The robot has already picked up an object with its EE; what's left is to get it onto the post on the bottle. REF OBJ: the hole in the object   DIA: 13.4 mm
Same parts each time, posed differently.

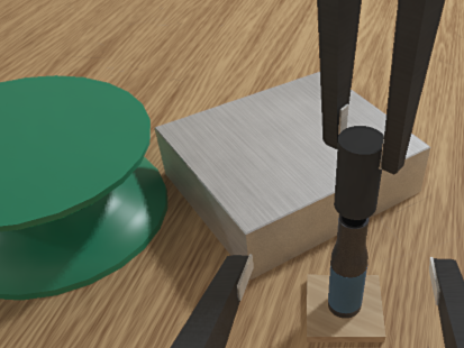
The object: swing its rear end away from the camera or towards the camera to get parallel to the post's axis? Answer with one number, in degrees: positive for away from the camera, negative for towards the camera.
0
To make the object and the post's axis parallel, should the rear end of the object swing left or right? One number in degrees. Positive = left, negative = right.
0
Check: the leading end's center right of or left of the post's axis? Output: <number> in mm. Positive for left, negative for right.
0.0
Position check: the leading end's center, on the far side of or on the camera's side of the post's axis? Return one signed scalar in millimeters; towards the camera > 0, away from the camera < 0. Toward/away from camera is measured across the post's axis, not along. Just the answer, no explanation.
0.0
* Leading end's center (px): (355, 205)
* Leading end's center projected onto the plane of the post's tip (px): (353, 217)
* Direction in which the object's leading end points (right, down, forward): [-0.05, 0.69, 0.72]
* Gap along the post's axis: 6.5 mm

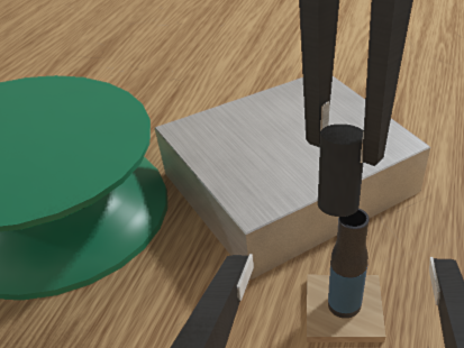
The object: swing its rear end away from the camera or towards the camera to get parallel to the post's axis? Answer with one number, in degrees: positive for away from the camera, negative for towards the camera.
-9
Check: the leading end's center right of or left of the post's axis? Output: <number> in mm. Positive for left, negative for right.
6.5
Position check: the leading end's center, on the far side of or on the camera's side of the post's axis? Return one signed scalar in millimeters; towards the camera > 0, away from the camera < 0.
-3.2
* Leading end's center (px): (338, 205)
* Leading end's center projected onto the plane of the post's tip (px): (337, 210)
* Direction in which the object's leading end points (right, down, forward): [-0.05, 0.79, 0.61]
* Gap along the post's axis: 2.8 mm

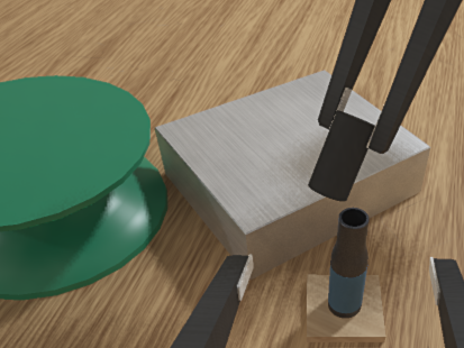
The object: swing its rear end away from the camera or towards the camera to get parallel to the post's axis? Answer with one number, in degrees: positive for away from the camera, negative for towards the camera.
-30
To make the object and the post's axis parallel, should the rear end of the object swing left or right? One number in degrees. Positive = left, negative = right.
18
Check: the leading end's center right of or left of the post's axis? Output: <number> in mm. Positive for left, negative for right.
11.0
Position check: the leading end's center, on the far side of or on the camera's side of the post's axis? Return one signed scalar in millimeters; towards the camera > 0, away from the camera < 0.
-6.0
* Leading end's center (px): (327, 192)
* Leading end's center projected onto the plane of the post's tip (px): (326, 204)
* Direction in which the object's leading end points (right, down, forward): [-0.37, 0.89, 0.27]
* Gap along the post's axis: 6.3 mm

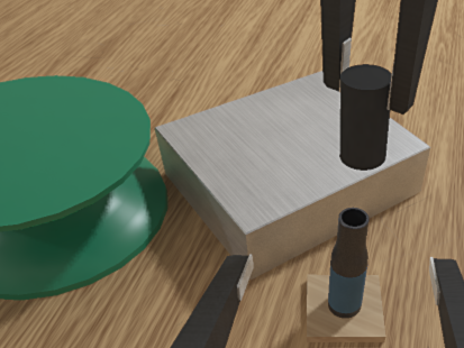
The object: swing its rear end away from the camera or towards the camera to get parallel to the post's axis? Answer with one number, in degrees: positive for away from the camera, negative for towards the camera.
-1
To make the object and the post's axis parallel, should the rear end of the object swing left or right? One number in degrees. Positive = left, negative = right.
-3
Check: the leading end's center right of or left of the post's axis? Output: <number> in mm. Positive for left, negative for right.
-0.8
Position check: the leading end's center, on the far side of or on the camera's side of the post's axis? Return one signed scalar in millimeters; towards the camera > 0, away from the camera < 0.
-1.5
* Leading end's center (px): (362, 156)
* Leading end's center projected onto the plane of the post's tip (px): (356, 215)
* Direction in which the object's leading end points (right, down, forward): [0.00, 0.71, 0.71]
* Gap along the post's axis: 28.6 mm

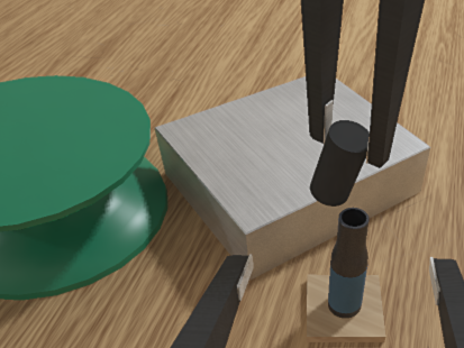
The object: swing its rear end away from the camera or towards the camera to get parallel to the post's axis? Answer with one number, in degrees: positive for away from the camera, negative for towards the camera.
6
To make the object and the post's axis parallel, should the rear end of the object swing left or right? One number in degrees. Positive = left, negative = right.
13
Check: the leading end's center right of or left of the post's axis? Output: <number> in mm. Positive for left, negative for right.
10.5
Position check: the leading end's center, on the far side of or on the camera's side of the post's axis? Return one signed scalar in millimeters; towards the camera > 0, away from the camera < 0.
-11.5
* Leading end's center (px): (329, 190)
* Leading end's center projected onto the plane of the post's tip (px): (329, 195)
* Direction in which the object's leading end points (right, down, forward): [-0.26, 0.58, 0.77]
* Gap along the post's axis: 2.4 mm
